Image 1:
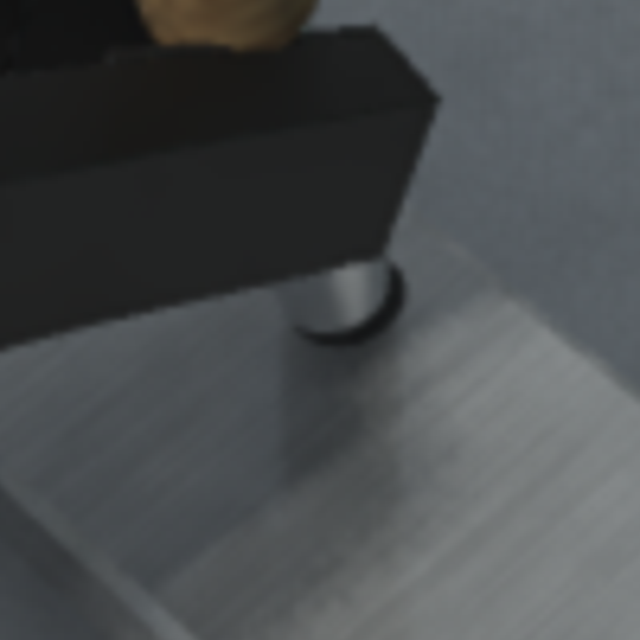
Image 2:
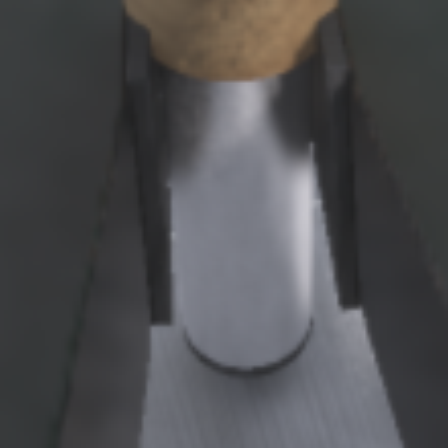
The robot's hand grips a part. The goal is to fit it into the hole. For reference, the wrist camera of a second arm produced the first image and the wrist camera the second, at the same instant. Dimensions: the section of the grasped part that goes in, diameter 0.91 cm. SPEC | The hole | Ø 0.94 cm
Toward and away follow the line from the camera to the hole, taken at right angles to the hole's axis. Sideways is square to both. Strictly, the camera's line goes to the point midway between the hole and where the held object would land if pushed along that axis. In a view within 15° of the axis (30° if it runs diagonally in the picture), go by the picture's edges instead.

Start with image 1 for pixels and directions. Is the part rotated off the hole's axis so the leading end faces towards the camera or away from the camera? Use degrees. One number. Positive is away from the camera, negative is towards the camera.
0.7

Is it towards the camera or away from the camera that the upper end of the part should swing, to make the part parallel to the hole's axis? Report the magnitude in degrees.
0.7 degrees away

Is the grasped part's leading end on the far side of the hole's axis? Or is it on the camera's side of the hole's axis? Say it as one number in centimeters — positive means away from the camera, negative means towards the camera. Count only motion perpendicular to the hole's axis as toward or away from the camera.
0.0

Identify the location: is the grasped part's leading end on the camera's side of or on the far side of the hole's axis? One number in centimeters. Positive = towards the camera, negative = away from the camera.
0.0
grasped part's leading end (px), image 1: (331, 284)
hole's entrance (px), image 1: (347, 298)
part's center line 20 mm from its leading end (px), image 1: (277, 127)
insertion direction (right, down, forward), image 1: [0.05, 0.58, 0.81]
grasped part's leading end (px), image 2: (247, 312)
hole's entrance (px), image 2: (248, 321)
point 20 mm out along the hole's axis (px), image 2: (236, 161)
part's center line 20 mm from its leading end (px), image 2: (239, 148)
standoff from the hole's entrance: 0.3 cm
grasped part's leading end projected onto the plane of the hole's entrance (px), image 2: (248, 331)
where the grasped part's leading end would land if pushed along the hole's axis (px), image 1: (337, 303)
